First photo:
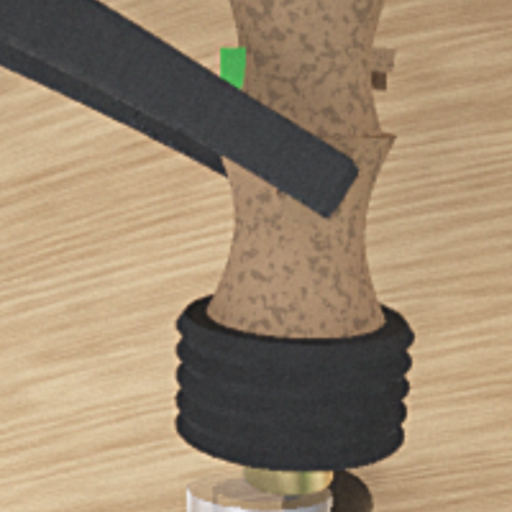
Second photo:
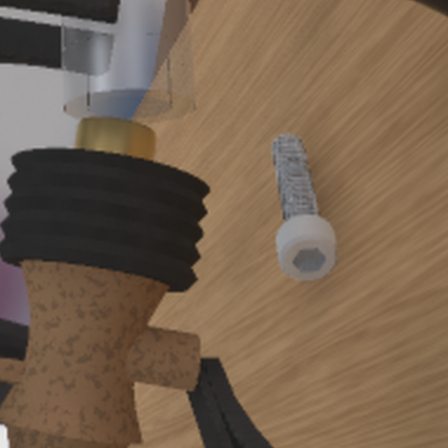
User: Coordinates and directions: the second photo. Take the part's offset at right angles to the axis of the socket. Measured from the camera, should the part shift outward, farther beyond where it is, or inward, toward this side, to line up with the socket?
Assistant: Inward
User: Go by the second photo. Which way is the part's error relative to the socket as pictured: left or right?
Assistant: Left
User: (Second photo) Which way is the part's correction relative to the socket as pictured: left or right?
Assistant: Right
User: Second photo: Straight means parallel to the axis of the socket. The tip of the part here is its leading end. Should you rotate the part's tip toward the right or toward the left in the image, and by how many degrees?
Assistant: Toward the left, 10°
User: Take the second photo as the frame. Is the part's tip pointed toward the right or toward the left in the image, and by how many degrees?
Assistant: Toward the right, 10°
